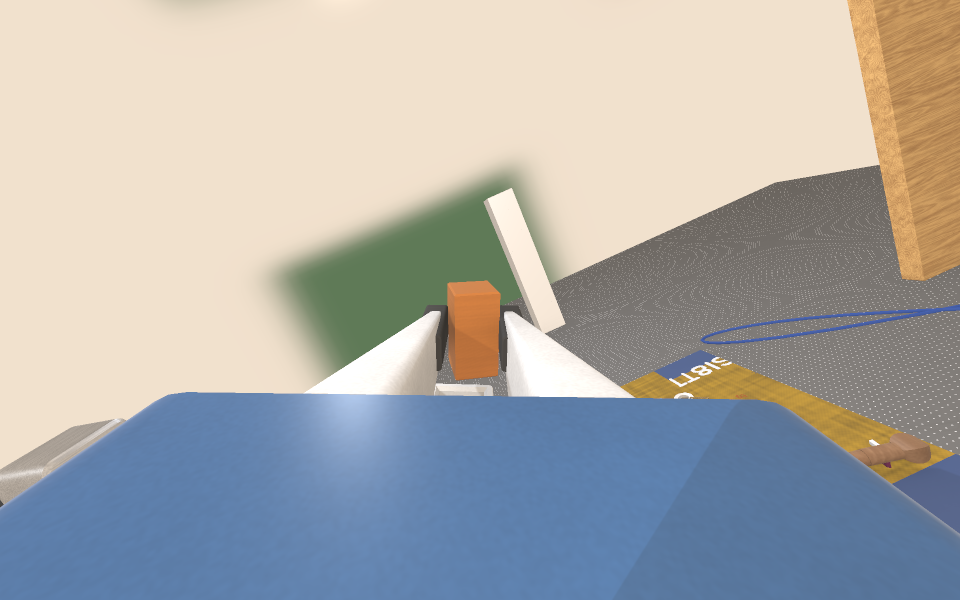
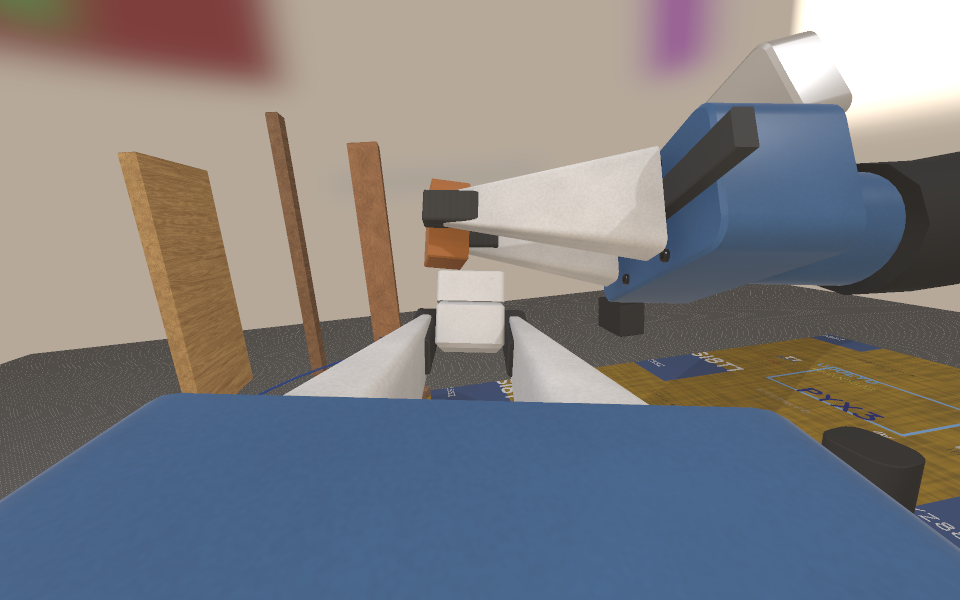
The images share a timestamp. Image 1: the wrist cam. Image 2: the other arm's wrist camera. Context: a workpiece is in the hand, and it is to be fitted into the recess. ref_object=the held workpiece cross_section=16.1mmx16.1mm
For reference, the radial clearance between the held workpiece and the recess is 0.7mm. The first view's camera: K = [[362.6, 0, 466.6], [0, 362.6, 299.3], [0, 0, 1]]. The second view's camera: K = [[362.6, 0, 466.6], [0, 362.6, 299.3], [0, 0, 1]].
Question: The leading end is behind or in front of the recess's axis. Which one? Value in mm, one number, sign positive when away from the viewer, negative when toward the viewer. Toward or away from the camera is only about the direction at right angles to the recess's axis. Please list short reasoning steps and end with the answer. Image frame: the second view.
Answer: The second view: leading end at (445, 263), recess at (471, 279)
The first view: leading end at (472, 368), recess at (460, 401)
Let g be the gap along the axis, d the offset away from the second view's camera, and s the offset to the right in the second view
s ≈ -10.7 mm
In the second view it looks 6.3 mm out along the axis: 0.96 g - 0.27 d - 0.01 s = 6.3
In the first view it looks 4.4 mm across the axis (right is positive): 1.0 d + 0.01 s = 4.4
Solving: g = 7.7 mm, d = 4.5 mm
Answer: 4.5
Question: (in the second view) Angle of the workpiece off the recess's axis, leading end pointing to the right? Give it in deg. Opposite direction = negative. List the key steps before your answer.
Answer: Leading end at (445, 263)
30 mm back along its center line: (447, 196)
If it were straight, that would be at (447, 197)
The difference has a component of 0.0 px to the right
At about 2.32 px/mm, that's 0.0 / 2.32 = 0.0 mm
Its rear end leans asin(0.0 / 30) = 0° that way
Answer: 0
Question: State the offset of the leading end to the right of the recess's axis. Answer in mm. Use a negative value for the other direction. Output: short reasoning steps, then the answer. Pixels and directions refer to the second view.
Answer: Leading end at (445, 263), recess at (471, 279)
Gap along the axis ≈ 7.6 mm
Pushed straight in, it lands at (444, 281)
Its miss has a component of 26.6 px to the left
Scale that way ≈ 2.48 px/mm
Offset = 26.6 / 2.48 = 10.7 mm
Answer: -10.7
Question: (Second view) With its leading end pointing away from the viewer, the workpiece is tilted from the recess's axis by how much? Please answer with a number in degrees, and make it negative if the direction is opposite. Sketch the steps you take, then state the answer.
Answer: Leading end at (445, 263)
30 mm back along its center line: (447, 196)
If it were straight, that would be at (447, 197)
The difference has a component of 0.6 px toward the viewer
At about 1.14 px/mm, that's 0.6 / 1.14 = 0.5 mm
Its rear end leans asin(0.5 / 30) = 1° that way, so its leading end points away from the viewer
Answer: 1
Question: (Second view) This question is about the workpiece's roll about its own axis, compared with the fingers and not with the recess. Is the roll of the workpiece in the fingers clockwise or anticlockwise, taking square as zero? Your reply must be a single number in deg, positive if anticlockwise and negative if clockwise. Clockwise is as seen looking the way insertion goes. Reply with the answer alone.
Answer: 13
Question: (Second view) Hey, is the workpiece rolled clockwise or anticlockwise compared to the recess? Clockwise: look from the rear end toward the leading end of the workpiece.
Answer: Anticlockwise
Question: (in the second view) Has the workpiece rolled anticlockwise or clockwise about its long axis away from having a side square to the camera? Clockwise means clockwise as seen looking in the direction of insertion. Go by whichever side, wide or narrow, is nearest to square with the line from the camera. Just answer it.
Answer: Anticlockwise
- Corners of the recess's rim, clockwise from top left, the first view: (439, 387), (484, 389), (485, 416), (434, 415)
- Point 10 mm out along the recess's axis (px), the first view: (461, 377)
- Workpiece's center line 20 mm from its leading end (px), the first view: (472, 321)
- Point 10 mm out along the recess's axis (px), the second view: (471, 255)
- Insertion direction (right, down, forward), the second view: [-0.02, 0.98, -0.21]
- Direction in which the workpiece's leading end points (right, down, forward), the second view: [-0.02, 0.98, -0.20]
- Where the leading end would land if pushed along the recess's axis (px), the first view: (471, 385)
